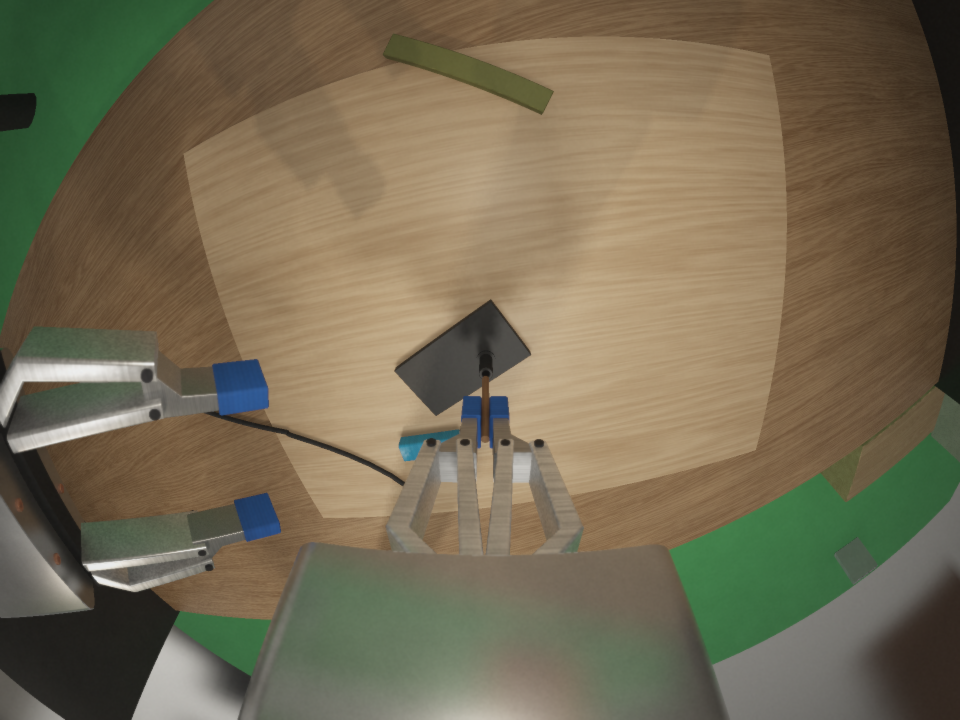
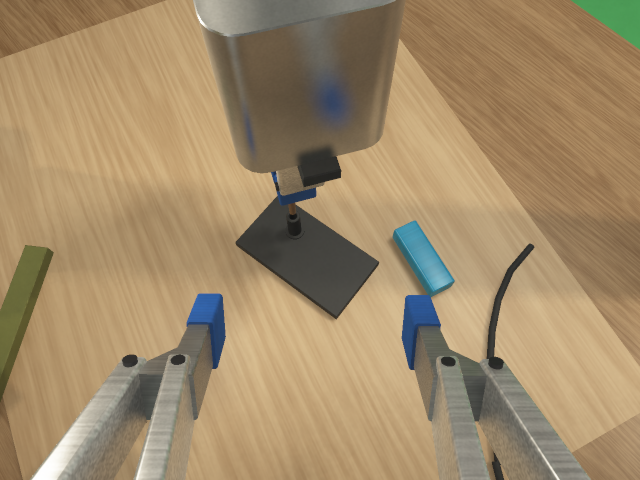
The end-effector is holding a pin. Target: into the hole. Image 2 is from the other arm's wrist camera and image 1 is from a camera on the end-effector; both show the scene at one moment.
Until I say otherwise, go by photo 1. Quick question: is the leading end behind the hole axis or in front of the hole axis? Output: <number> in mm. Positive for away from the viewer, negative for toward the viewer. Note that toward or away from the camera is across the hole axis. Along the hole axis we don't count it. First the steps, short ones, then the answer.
Photo 1: leading end at (485, 378), hole at (485, 374)
Photo 2: leading end at (292, 211), hole at (293, 215)
Let g be the gap along the axis, d the offset away from photo 1's camera, and s the offset to the right in photo 1
s ≈ -0.2 mm
In photo 1 it looks 3.0 mm out along the axis: 0.46 g + 0.89 d = 3.0
In photo 2 it looks 0.2 mm across the axis (right is positive): 0.99 d - 0.15 s = 0.2
Solving: g = 6.2 mm, d = 0.2 mm
=> 0.2

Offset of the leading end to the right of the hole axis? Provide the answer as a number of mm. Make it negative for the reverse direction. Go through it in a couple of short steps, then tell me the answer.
Leading end at (485, 378), hole at (485, 374)
Gap along the axis ≈ 6.2 mm
Pushed straight in, it lands at (485, 374)
Its miss has a component of 0.3 px to the left
Scale that way ≈ 1.56 px/mm
Offset = 0.3 / 1.56 = 0.2 mm
=> -0.2

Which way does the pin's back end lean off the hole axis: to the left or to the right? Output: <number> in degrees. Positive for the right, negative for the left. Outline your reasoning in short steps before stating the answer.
Leading end at (485, 378)
50 mm back along its center line: (485, 424)
If it were straight, that would be at (485, 424)
The difference has a component of 0.3 px to the left
At about 1.94 px/mm, that's 0.3 / 1.94 = 0.2 mm
Its back end leans asin(0.2 / 50) = 0° that way
=> 0
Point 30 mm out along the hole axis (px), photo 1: (485, 398)
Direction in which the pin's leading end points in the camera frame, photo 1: [-0.01, -0.42, 0.91]
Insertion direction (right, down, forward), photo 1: [-0.01, -0.42, 0.91]
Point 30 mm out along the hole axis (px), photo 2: (290, 193)
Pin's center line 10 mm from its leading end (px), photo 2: (291, 204)
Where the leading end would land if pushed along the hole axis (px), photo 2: (293, 216)
